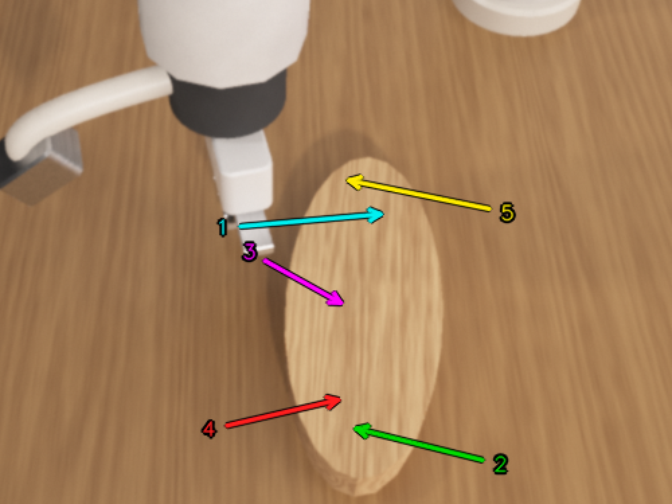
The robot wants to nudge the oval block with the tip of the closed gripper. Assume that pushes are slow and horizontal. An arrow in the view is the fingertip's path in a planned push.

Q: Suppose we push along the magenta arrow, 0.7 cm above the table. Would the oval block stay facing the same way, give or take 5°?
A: Yes.
